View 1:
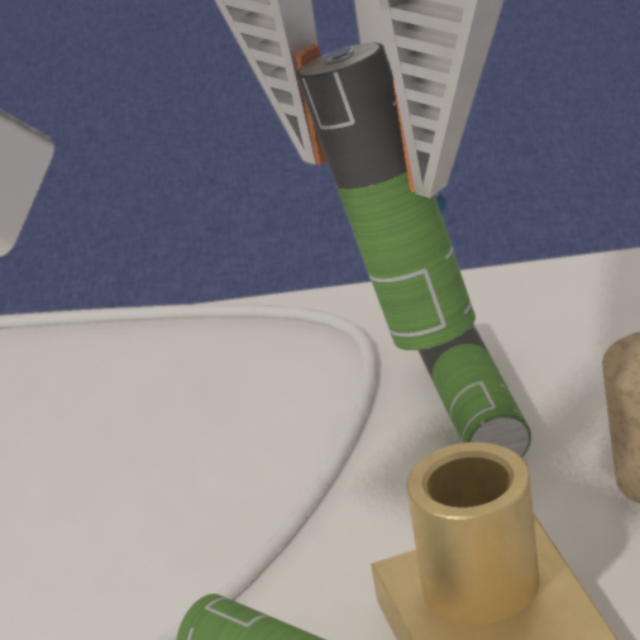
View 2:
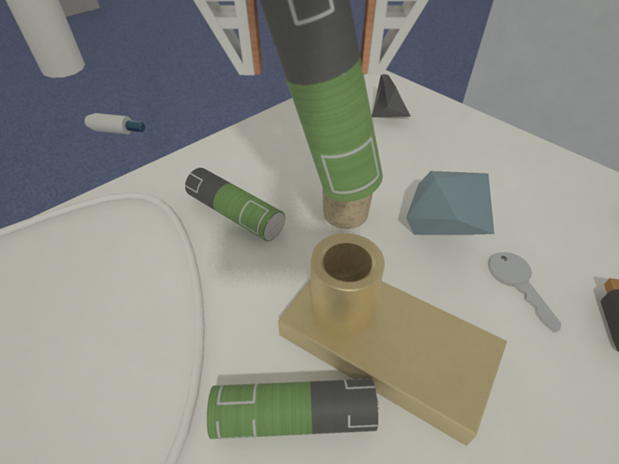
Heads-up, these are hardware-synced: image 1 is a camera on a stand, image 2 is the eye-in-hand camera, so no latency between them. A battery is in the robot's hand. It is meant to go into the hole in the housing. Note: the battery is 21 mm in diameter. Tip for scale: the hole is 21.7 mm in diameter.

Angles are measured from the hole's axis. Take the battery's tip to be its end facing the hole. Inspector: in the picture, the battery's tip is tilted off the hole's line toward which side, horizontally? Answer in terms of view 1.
Right
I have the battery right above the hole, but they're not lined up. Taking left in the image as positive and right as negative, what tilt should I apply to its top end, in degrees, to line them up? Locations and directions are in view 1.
-11°
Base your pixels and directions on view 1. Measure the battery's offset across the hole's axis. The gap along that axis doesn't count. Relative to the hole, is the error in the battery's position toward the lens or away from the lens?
Toward the lens
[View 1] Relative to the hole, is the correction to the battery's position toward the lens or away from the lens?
Away from the lens
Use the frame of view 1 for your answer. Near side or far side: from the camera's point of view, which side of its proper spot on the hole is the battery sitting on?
Near side
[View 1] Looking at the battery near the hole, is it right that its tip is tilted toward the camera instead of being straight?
Yes
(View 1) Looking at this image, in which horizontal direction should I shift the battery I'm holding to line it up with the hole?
To the right.
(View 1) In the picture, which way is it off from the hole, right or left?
left
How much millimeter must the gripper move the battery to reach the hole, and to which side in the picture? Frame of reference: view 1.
4 mm to the right
